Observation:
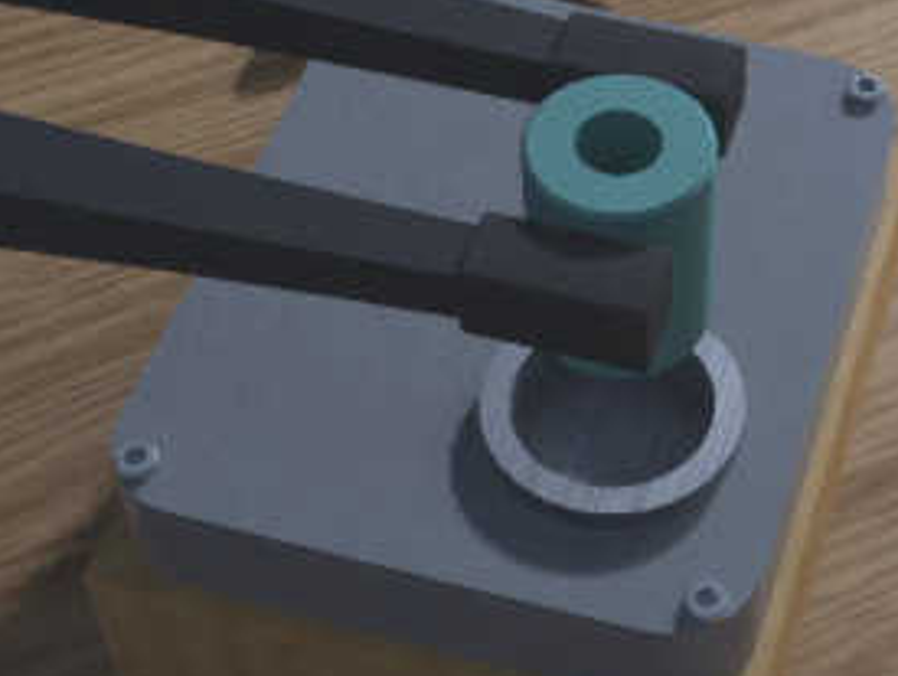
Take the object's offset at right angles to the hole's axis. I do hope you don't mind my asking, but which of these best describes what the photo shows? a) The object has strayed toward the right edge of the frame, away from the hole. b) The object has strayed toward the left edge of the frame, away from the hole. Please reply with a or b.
a
